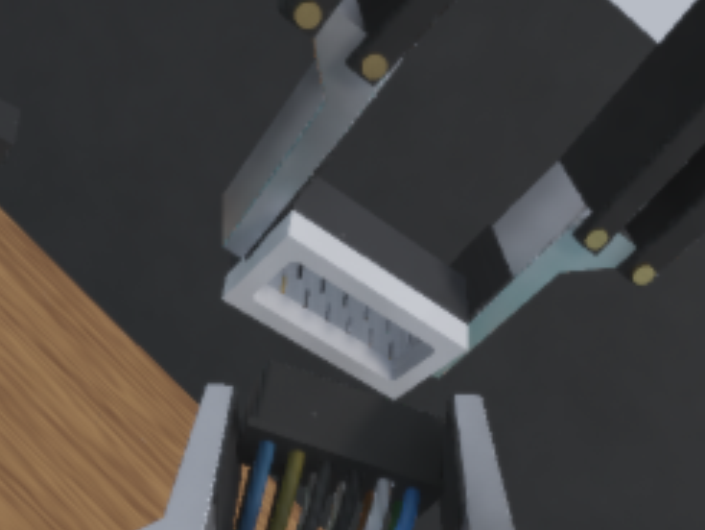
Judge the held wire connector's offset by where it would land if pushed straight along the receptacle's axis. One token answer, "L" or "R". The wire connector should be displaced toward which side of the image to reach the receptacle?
L

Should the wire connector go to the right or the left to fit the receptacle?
It should go to the left.

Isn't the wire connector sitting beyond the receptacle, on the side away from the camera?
Yes

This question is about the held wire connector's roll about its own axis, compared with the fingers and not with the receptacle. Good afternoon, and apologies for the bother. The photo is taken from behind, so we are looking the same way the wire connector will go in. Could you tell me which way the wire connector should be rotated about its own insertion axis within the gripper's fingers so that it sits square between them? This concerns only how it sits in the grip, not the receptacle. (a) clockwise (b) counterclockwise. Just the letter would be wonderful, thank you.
b

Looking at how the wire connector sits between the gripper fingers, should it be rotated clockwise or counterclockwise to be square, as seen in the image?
Counterclockwise

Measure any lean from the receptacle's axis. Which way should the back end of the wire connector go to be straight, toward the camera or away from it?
Toward the camera, by 5°.

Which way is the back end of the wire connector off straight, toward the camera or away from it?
Away from the camera, by 5°.

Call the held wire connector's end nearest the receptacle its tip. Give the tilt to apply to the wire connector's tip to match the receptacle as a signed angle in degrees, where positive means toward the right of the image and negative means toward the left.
-4°

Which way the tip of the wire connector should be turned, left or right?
It should be turned to the left.

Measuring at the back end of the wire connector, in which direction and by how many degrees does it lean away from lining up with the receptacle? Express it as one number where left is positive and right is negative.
+4°

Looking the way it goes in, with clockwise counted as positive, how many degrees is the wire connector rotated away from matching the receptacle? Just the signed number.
-18
